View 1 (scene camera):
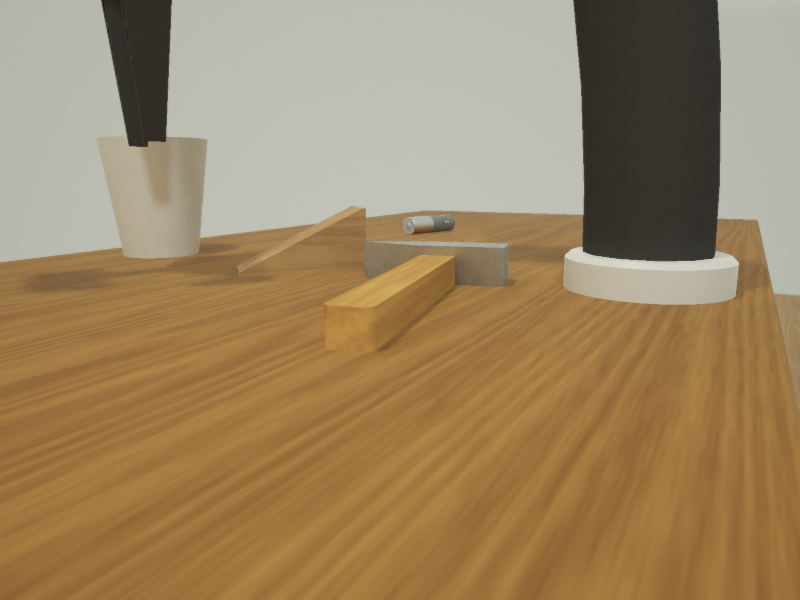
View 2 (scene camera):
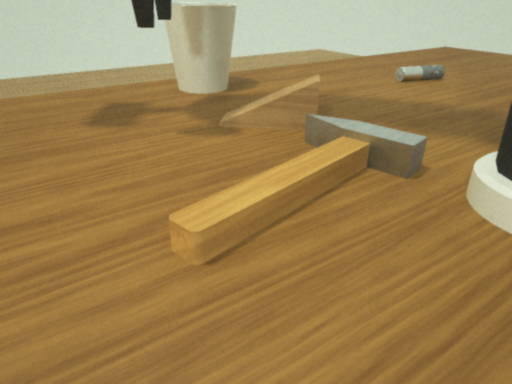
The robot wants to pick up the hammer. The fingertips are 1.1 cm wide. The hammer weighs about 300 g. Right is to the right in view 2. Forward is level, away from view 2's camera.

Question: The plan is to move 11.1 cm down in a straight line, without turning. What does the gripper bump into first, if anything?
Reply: The table
